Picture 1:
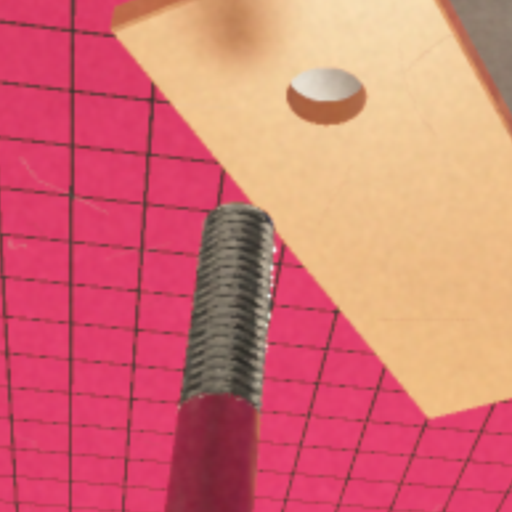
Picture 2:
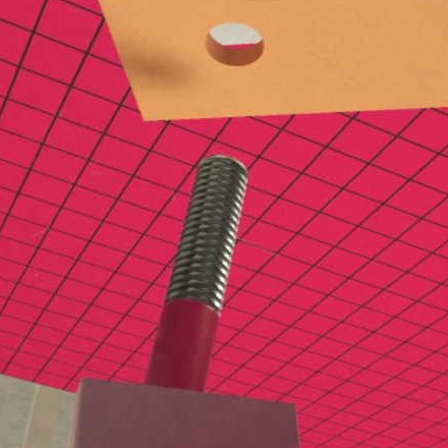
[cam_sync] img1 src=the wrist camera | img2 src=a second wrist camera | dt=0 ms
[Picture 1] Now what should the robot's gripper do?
Swing the held object's rear end 4° away from the camera, pivoting on its leading end. Move the held object 8.9 mm right and 3.2 mm towards the camera. Then push it straight in.
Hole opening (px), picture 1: (326, 96)
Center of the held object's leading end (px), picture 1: (239, 226)
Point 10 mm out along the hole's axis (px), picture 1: (325, 160)
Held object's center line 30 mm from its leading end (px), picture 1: (214, 462)
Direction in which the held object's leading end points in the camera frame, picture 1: [0.02, -0.69, 0.72]
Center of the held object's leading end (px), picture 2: (223, 169)
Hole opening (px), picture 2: (234, 45)
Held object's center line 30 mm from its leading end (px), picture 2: (183, 346)
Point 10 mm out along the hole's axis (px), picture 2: (228, 91)
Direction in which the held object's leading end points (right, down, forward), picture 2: [0.15, -0.77, 0.62]
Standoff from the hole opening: 17.3 mm
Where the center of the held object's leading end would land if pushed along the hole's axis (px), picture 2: (234, 87)
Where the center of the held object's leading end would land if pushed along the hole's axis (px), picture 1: (248, 112)
